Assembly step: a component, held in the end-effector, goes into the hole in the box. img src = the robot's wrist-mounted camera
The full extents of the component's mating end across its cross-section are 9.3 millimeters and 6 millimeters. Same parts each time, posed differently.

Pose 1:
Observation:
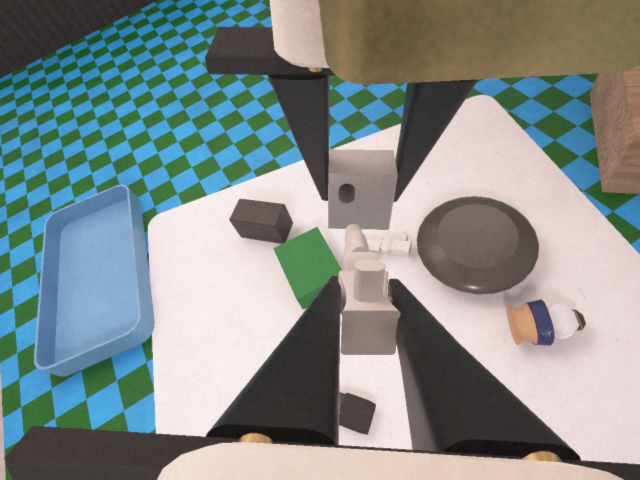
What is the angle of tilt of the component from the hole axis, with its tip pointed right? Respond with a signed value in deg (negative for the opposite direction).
-3
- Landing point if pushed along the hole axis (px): (351,193)
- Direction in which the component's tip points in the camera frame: [0.00, -0.46, 0.89]

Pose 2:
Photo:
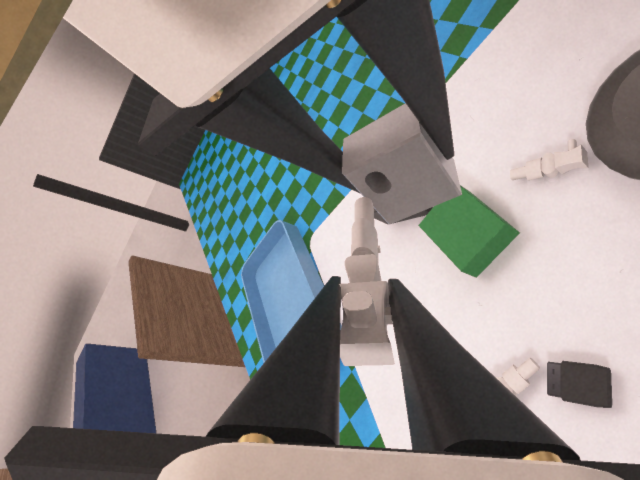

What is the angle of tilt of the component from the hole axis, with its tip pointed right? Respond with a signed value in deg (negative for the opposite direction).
0
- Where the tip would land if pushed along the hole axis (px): (364,206)
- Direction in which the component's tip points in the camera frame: [0.06, -0.78, 0.63]

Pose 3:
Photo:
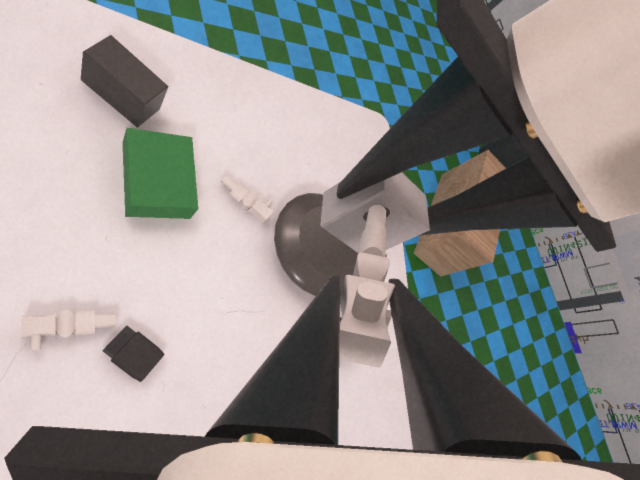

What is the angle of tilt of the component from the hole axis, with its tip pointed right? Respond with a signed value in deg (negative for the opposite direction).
5
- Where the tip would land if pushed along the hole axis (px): (376,212)
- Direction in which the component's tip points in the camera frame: [0.19, -0.69, 0.70]

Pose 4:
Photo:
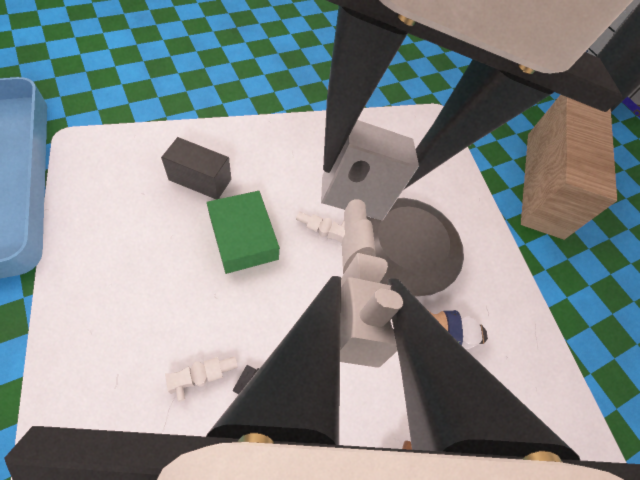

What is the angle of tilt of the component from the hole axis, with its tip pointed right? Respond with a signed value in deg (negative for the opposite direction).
-2
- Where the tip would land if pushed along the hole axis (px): (353,179)
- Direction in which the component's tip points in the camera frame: [0.00, -0.75, 0.66]

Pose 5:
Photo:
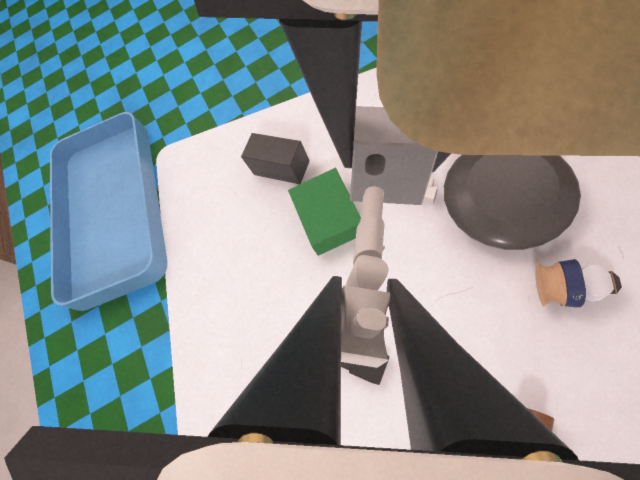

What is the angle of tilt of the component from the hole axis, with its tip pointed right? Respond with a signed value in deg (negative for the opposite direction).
4
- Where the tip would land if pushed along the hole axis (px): (373,170)
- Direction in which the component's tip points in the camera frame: [0.14, -0.89, 0.44]

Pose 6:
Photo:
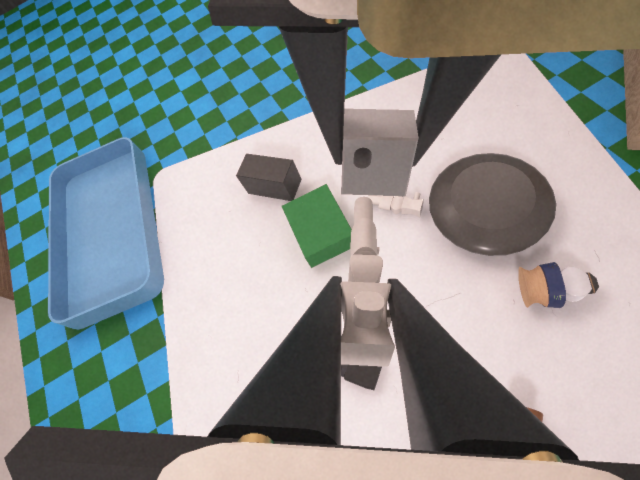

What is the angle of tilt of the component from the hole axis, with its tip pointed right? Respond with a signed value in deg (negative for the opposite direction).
0
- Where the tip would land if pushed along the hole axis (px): (362,158)
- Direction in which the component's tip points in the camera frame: [0.06, -0.78, 0.62]
